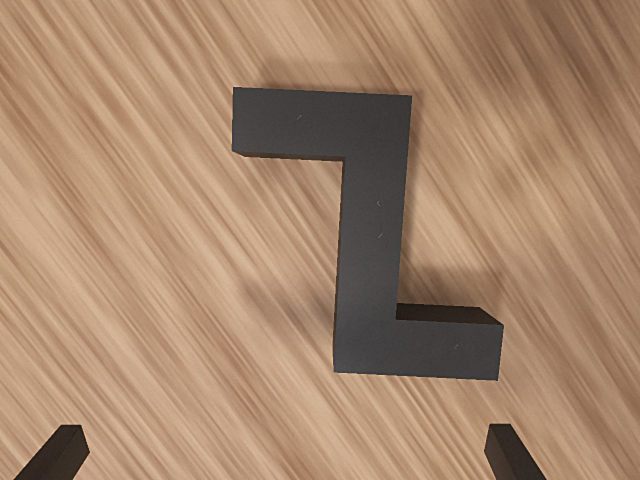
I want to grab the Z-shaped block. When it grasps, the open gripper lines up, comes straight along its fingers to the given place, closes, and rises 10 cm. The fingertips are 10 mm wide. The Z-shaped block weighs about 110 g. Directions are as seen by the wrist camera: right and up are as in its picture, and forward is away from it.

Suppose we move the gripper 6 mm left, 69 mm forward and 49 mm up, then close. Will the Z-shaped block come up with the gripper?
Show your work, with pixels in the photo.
Open fingertips: (168, 241) and (401, 240)
Their height above the table: 12 mm
Way in: clear.
The fingers overlap it by 14 mm from their tips.
Width at the pads: 23 mm
Once gripped, the pads press on it head-on.
Weight: about 110 g
Center of mass: (367, 236)
The pads can hold that.
Answer: Yes.

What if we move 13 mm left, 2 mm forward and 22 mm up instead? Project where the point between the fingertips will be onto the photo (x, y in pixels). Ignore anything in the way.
(235, 346)

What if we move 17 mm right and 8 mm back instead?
(356, 456)

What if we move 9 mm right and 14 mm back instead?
(321, 473)
